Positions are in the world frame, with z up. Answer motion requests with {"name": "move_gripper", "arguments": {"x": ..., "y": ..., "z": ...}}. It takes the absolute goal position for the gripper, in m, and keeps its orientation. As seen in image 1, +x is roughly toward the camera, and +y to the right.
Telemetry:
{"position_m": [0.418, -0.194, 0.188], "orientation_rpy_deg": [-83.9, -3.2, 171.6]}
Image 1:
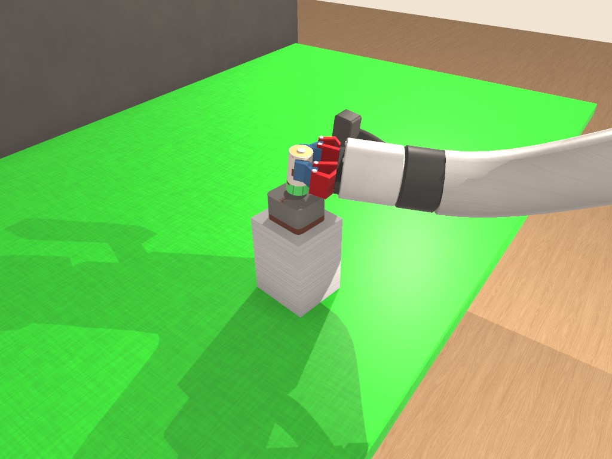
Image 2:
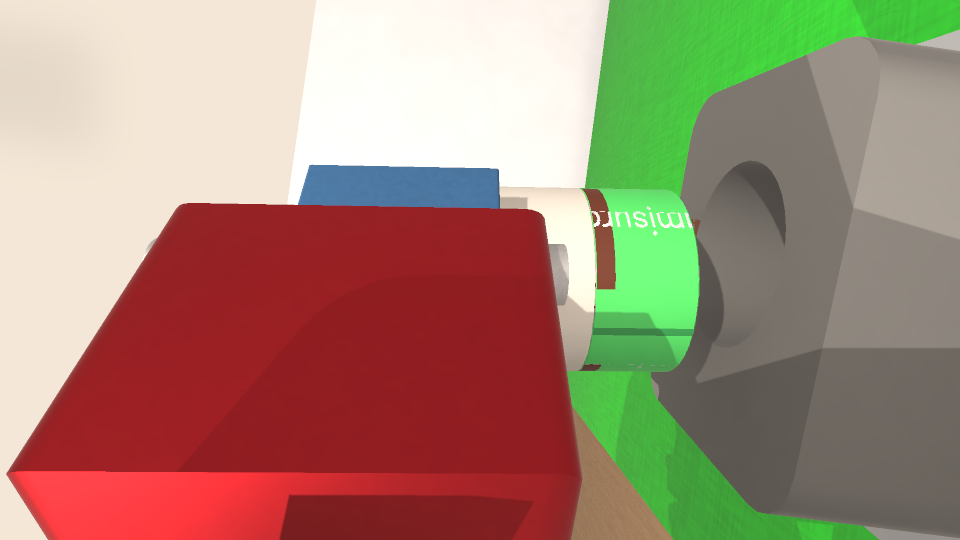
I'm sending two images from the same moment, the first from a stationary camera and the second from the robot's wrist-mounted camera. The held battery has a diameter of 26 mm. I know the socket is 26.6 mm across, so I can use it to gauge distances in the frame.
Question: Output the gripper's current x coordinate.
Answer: 0.418 m
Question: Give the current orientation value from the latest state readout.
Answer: [-83.9, -3.2, 171.6]
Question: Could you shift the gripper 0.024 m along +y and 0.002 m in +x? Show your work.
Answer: Now at [0.418, -0.194, 0.188]
Move by [0.002, 0.024, 0.000]
x: 0.418 + 0.002 = 0.420
y: -0.194 + 0.024 = -0.170
z: 0.188 + 0.000 = 0.188
Final answer: {"name": "move_gripper", "arguments": {"x": 0.420, "y": -0.170, "z": 0.188}}
